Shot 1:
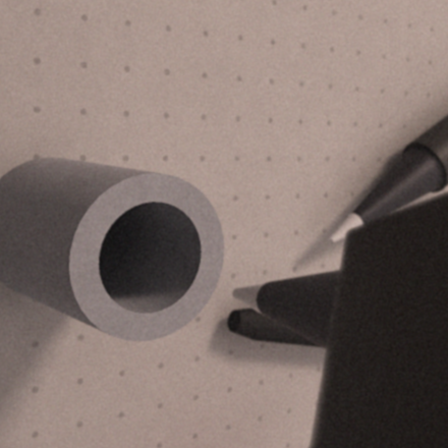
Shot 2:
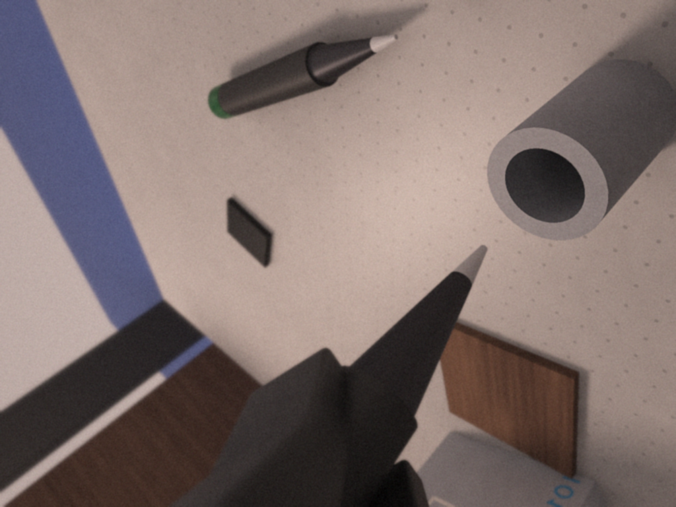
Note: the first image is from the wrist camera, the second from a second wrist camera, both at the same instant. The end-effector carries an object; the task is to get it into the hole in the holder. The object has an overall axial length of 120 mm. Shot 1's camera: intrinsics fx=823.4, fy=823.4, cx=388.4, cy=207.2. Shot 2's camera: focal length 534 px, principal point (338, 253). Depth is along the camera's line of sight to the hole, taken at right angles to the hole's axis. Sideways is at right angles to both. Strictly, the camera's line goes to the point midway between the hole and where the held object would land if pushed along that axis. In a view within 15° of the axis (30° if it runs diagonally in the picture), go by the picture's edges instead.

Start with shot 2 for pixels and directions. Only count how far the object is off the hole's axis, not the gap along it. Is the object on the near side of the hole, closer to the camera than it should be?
Yes
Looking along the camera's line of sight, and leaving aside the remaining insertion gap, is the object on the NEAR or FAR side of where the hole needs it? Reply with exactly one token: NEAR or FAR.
NEAR
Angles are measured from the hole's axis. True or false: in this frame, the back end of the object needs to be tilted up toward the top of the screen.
True
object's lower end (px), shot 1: (237, 293)
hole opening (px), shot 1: (152, 257)
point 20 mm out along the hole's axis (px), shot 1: (220, 278)
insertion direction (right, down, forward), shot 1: [-0.70, -0.11, 0.70]
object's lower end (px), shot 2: (484, 247)
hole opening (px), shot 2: (542, 186)
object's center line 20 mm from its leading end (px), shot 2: (431, 320)
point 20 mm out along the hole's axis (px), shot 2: (495, 233)
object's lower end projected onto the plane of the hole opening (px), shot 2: (548, 184)
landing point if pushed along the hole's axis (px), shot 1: (146, 264)
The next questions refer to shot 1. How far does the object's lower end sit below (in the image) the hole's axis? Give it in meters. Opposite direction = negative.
0.001
